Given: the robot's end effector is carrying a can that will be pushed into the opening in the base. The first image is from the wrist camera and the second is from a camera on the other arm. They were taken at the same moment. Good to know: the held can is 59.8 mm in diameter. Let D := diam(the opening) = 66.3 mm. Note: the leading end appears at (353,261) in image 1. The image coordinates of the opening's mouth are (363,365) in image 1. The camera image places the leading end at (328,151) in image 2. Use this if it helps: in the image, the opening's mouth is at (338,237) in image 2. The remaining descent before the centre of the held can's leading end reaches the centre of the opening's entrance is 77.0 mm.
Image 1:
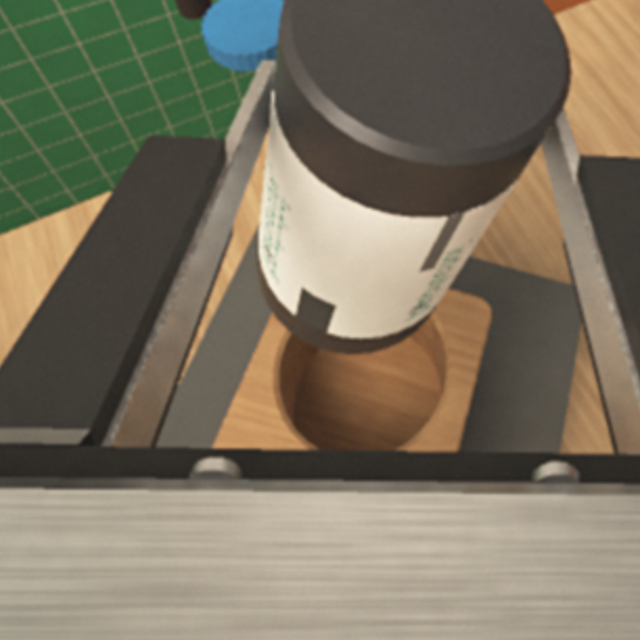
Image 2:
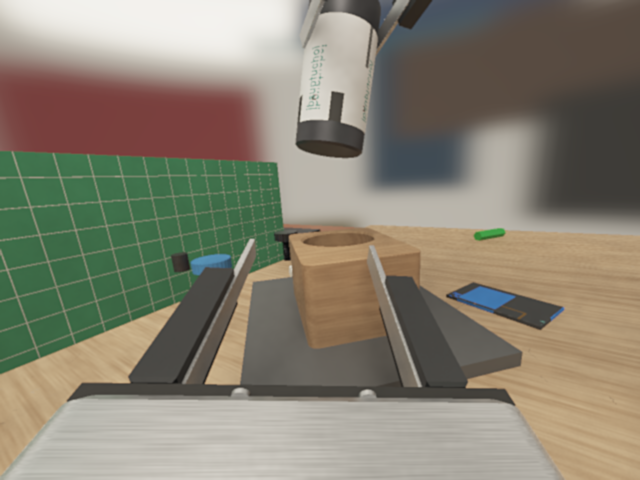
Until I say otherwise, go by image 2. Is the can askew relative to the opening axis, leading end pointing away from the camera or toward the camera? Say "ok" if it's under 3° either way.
toward

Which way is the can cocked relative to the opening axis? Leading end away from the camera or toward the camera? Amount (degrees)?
toward, 5°

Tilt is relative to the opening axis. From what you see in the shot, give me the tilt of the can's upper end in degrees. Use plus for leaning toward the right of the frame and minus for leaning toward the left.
10°

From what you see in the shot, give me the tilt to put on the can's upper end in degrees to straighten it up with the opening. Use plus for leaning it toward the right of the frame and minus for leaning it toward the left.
-10°

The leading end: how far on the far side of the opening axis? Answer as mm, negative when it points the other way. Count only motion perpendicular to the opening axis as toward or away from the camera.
8.3

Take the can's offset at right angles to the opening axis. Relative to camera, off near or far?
Far
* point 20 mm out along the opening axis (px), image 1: (361,349)
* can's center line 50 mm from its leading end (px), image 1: (379,186)
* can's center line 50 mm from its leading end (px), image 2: (335,91)
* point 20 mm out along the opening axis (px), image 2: (337,216)
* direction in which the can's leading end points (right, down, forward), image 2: [-0.12, 0.98, 0.15]
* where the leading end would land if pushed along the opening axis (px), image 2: (333,236)
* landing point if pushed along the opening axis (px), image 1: (364,340)
